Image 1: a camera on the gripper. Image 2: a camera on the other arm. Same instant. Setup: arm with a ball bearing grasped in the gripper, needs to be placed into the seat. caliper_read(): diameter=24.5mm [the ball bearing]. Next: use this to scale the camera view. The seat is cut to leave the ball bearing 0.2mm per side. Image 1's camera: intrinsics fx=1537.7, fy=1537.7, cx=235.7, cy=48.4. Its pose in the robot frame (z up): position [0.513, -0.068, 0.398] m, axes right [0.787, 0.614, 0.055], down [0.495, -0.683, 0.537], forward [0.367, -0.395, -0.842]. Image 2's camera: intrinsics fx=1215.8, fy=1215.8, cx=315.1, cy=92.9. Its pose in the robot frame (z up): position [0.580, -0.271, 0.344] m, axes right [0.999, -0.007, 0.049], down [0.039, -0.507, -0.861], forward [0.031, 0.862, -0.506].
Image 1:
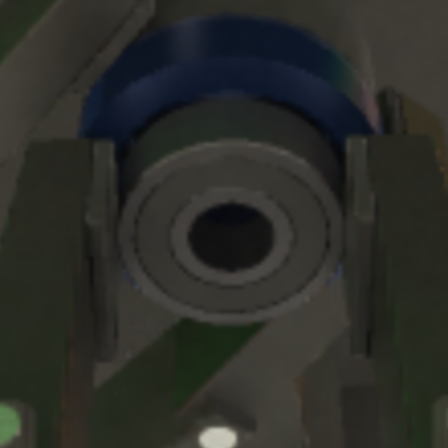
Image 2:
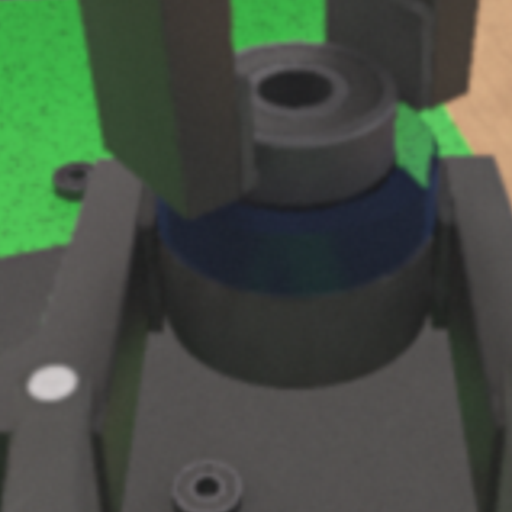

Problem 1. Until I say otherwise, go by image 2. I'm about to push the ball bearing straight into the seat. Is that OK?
Yes. It's lined up and straight, so push it straight in.

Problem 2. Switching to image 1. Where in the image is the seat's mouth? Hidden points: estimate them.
x=230, y=191

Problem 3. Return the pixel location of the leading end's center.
x=230, y=191

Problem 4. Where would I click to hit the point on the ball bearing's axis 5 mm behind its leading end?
x=231, y=219

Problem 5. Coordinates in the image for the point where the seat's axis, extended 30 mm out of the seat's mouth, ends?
x=234, y=382

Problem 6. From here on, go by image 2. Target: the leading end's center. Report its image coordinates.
x=295, y=145

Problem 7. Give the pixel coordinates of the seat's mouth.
x=296, y=147

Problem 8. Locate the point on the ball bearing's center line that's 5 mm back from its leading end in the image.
x=295, y=110

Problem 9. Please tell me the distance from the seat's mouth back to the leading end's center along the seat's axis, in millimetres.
0 mm

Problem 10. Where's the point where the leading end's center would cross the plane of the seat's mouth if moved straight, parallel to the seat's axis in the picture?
x=295, y=146

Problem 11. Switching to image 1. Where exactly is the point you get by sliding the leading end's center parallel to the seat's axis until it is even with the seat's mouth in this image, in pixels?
x=230, y=191
